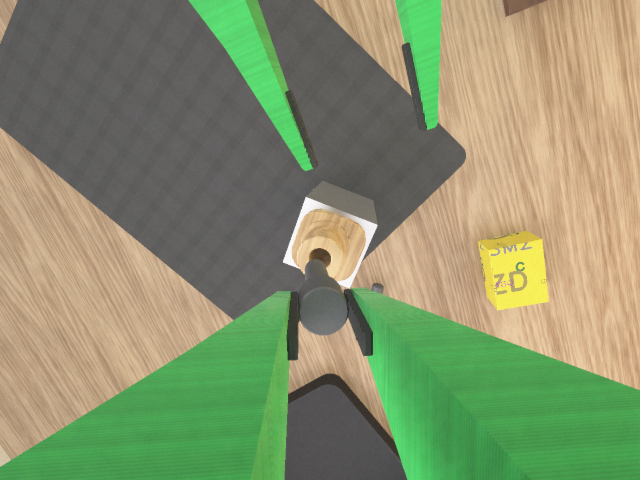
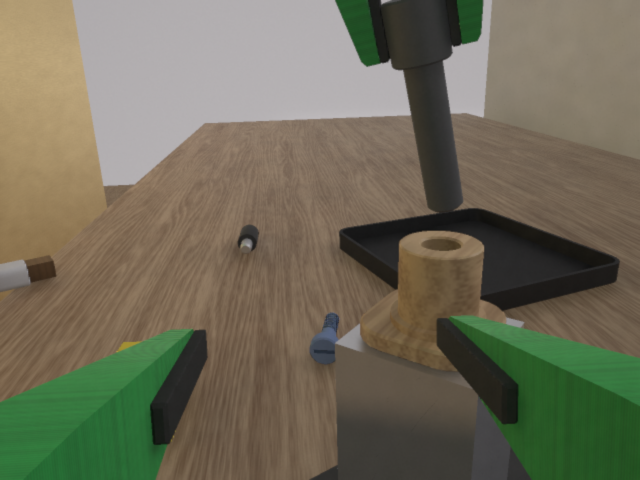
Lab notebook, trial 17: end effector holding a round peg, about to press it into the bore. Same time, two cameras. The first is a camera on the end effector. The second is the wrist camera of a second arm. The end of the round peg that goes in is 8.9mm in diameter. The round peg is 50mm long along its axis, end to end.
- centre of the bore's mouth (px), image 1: (319, 259)
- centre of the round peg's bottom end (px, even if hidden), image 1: (315, 269)
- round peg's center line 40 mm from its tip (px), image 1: (321, 300)
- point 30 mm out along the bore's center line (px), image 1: (309, 288)
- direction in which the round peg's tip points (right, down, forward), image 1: [-0.06, -0.13, 0.99]
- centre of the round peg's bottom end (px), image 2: (445, 205)
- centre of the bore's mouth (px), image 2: (440, 243)
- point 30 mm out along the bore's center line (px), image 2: (446, 124)
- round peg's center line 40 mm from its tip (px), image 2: (419, 42)
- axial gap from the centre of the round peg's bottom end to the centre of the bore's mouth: 9.8 mm
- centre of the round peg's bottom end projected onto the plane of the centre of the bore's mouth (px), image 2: (443, 242)
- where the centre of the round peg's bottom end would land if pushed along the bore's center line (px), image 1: (318, 260)

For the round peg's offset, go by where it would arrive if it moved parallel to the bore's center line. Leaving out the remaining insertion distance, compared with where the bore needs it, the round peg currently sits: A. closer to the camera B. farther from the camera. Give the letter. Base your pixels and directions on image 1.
B

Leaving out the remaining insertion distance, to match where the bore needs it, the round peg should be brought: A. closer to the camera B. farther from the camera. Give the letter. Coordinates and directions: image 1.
A

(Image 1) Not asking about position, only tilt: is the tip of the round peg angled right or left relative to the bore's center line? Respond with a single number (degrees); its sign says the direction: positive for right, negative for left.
-7.0

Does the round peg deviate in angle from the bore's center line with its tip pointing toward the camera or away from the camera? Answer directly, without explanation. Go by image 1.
away

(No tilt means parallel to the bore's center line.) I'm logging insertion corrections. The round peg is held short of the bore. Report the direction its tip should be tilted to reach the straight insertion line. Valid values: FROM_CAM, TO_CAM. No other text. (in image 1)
TO_CAM

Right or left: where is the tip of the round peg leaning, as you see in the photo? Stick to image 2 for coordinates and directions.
right

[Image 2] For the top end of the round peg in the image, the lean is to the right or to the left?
left

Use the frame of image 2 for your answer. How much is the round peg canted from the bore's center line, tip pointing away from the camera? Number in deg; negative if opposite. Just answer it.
9.4
